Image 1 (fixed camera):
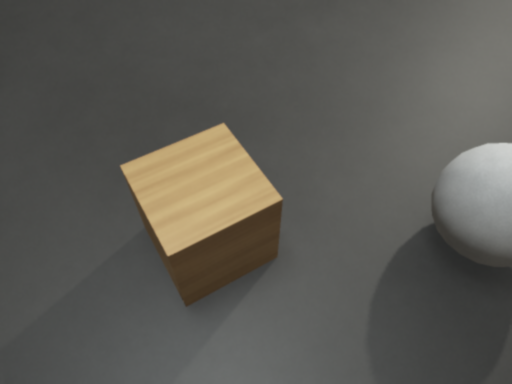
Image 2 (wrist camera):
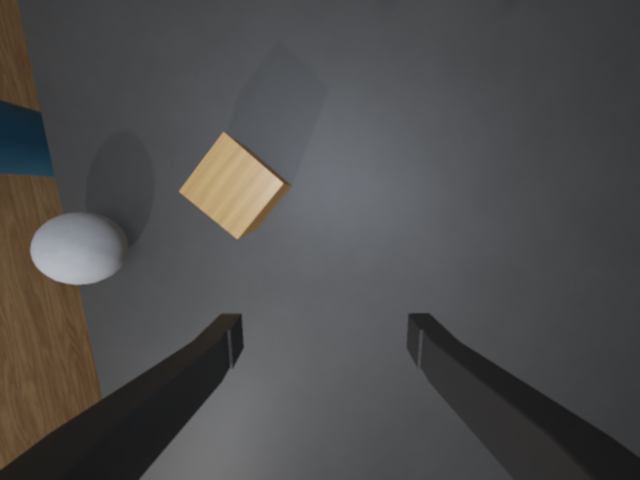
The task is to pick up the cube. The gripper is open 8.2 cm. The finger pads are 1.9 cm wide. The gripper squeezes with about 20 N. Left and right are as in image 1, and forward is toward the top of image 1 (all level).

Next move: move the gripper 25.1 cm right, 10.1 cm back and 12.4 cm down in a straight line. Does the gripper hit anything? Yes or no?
Yes
